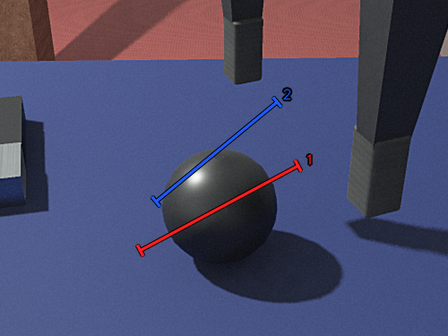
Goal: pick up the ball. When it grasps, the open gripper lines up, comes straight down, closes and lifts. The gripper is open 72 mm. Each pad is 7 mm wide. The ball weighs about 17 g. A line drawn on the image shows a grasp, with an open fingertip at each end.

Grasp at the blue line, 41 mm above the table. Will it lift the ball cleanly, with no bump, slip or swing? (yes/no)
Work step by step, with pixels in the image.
Open fingertips: (156, 201) and (277, 102)
Way in: clear.
Between the pads: nothing. They close 3 mm short of it.
Answer: no
